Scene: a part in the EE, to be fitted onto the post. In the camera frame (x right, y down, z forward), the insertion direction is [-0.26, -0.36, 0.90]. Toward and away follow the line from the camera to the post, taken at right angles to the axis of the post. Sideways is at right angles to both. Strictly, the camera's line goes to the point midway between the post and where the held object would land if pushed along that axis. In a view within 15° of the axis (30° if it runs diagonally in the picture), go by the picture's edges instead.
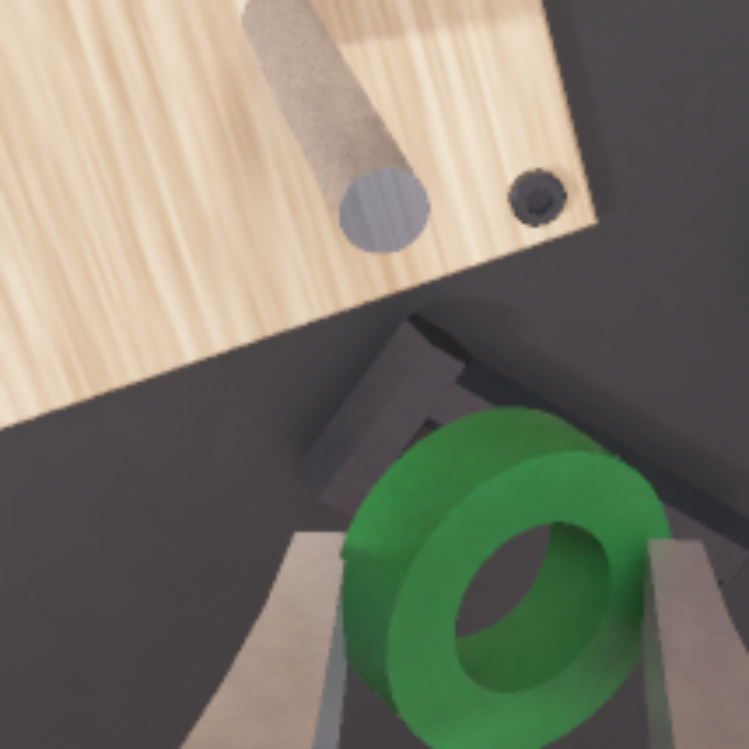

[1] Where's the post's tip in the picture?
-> (384, 211)
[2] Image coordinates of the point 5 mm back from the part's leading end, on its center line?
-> (516, 592)
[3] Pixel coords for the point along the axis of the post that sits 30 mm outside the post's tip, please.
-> (485, 392)
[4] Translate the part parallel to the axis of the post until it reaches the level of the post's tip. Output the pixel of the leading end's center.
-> (378, 356)
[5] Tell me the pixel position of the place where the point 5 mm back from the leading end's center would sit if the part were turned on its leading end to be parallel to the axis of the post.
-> (493, 598)
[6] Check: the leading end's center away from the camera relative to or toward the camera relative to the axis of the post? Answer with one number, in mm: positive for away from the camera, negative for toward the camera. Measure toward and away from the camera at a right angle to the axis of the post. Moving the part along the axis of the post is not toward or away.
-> +11
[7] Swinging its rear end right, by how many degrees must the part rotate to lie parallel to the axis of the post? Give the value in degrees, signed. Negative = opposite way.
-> -16
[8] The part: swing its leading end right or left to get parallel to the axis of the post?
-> right
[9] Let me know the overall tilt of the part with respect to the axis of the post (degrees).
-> 18 degrees
